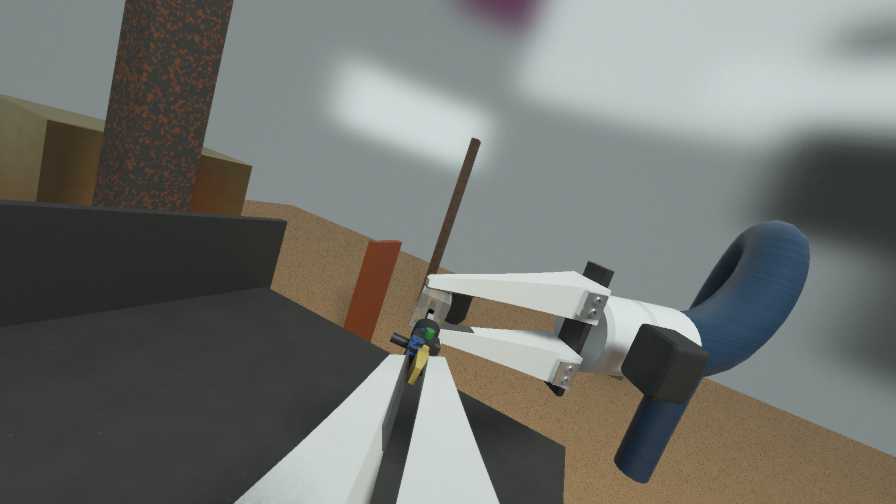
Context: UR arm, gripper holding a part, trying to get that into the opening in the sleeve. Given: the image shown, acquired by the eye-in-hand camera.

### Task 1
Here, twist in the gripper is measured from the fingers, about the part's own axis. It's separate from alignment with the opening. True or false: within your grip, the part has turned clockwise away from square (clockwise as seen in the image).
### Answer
True

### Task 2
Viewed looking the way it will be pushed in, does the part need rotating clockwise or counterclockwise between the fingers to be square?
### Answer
counterclockwise

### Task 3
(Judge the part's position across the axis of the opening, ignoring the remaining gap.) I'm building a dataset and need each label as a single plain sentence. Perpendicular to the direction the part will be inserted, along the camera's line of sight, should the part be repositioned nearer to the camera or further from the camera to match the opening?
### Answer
It should be repositioned further from the camera.
